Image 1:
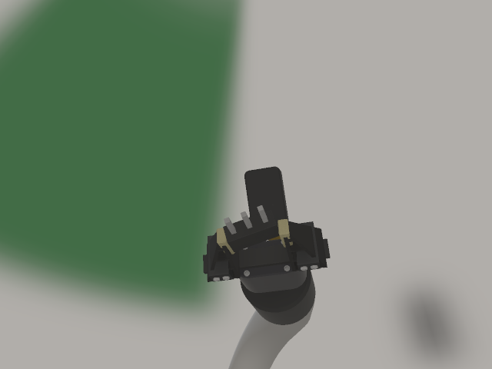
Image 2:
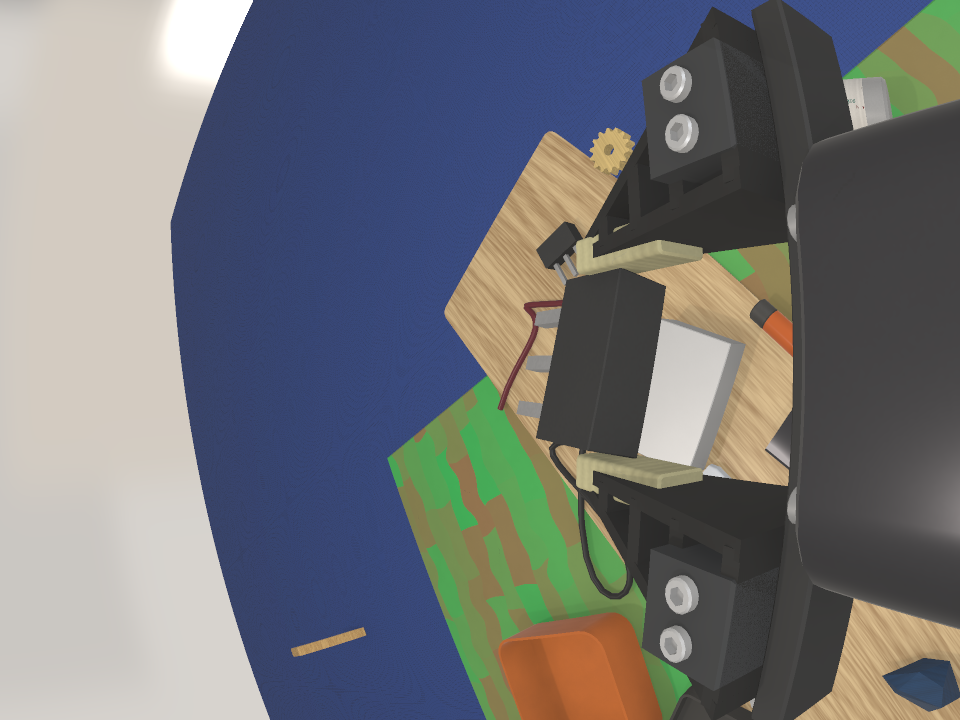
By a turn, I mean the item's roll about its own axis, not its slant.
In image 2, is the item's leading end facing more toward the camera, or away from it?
Away
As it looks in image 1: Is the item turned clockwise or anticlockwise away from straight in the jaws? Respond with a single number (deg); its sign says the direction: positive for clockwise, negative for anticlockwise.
-13
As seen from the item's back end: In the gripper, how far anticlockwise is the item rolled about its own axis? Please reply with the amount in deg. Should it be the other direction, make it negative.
-13
